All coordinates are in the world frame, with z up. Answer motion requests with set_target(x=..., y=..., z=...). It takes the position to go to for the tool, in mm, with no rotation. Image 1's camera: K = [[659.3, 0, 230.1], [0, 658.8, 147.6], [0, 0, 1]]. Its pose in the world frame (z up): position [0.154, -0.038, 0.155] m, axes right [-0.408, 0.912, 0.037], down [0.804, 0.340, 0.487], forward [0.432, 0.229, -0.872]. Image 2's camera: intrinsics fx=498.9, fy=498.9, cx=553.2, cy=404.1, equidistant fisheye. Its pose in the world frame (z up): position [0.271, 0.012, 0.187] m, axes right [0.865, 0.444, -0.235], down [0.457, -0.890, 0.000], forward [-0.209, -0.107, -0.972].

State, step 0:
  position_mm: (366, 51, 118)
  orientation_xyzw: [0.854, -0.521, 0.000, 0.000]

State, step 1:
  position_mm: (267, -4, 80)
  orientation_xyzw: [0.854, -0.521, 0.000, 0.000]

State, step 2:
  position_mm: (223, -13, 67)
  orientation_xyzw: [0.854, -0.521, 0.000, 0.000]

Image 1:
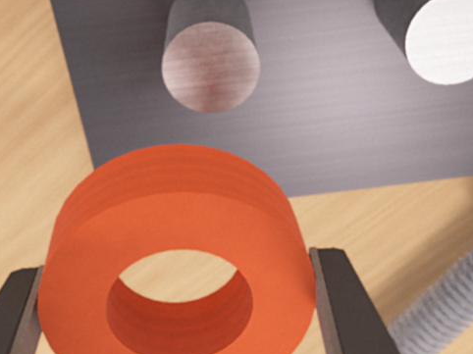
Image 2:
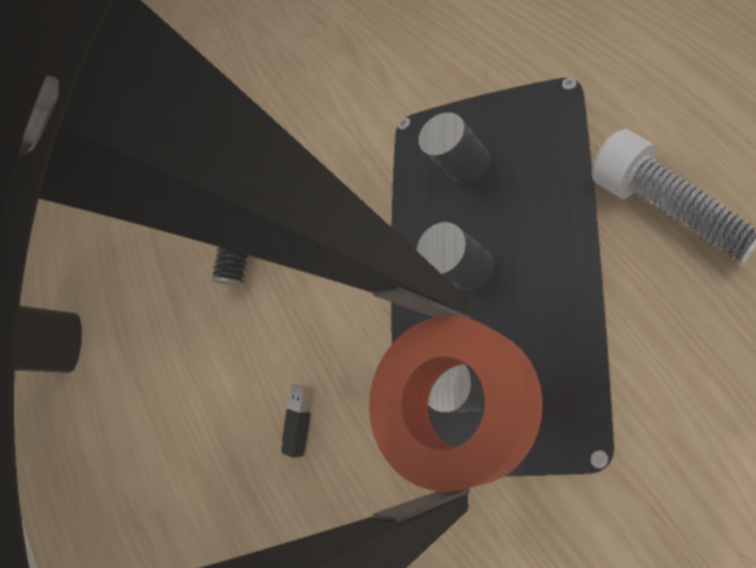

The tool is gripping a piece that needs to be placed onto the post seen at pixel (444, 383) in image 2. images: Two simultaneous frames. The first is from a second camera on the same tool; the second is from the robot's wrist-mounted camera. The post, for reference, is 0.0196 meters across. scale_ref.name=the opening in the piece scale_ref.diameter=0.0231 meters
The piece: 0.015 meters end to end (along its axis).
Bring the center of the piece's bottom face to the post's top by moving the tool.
set_target(x=200, y=-16, z=36)

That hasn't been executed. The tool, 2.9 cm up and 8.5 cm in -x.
set_target(x=138, y=-13, z=96)
